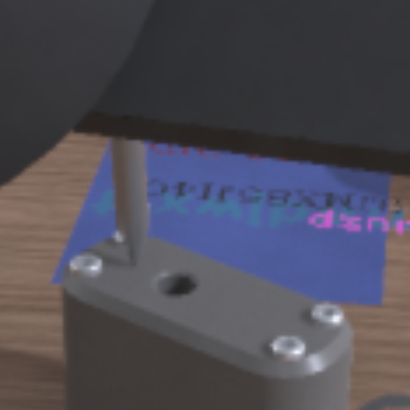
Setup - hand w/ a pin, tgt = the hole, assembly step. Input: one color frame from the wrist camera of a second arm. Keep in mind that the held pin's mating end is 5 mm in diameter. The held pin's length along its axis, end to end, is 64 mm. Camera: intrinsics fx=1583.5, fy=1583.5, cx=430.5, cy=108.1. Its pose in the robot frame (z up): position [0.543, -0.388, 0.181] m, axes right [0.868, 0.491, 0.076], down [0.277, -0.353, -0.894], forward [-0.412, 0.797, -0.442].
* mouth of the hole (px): (175, 283)
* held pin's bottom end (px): (135, 265)
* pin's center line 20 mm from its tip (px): (127, 153)
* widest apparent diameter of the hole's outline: 40 px
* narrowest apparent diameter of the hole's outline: 22 px
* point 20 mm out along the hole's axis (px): (176, 168)
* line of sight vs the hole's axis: 57°
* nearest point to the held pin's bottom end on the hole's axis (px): (175, 282)
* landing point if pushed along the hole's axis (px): (135, 266)
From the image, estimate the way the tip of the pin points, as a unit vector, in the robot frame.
[0.02, 0.05, -1.00]
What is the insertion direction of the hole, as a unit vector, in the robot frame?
[0.00, 0.00, -1.00]
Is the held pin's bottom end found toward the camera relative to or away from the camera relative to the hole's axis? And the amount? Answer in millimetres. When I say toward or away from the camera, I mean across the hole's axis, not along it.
away, 4.9 mm
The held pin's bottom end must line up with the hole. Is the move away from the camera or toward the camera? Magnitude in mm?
toward, 4.9 mm
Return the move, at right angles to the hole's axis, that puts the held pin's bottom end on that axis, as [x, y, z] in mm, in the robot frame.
[7.8, -0.1, 0.0]
